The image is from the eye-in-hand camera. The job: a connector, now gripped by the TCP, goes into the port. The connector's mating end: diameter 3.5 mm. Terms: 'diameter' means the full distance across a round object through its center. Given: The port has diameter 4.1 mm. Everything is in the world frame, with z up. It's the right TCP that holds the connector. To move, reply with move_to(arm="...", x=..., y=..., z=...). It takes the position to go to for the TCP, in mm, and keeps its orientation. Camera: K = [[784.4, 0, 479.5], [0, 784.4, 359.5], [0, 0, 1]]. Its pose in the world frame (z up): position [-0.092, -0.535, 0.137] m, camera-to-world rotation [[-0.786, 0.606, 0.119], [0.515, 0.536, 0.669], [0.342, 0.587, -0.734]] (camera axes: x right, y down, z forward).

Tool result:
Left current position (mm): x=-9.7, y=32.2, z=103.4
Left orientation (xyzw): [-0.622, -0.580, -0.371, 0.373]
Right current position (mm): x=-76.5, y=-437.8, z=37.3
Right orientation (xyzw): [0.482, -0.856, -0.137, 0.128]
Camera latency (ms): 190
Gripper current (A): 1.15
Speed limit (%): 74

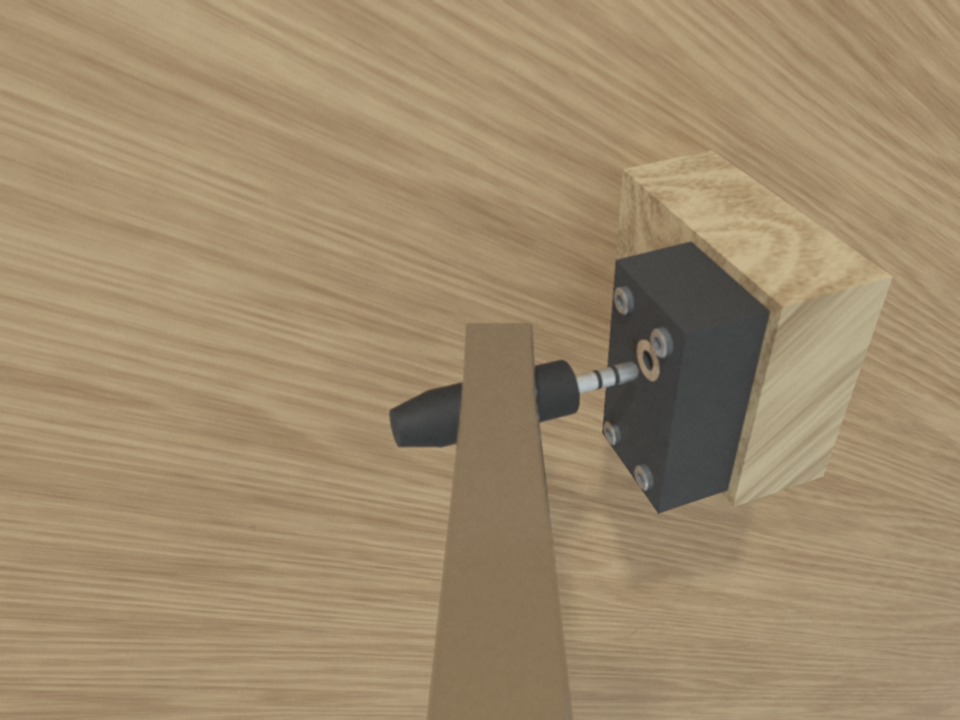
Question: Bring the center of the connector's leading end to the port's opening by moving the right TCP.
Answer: move_to(arm="right", x=-79.5, y=-437.7, z=37.1)
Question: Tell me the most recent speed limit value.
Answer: 74%
